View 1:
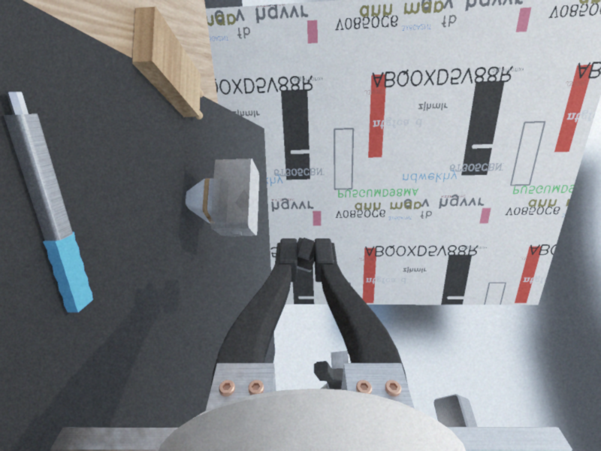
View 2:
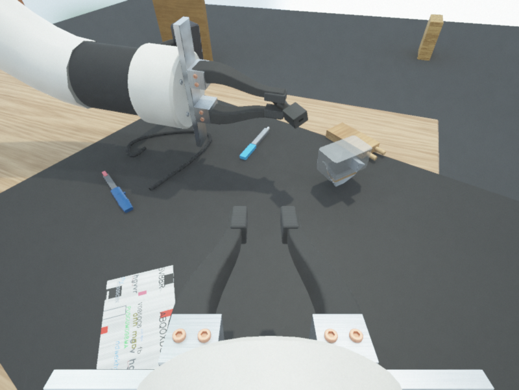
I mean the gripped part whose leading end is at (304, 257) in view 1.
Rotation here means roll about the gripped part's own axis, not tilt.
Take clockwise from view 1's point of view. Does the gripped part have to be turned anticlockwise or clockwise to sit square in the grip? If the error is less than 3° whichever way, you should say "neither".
anticlockwise

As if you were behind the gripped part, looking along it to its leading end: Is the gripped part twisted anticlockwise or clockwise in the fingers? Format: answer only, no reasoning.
clockwise
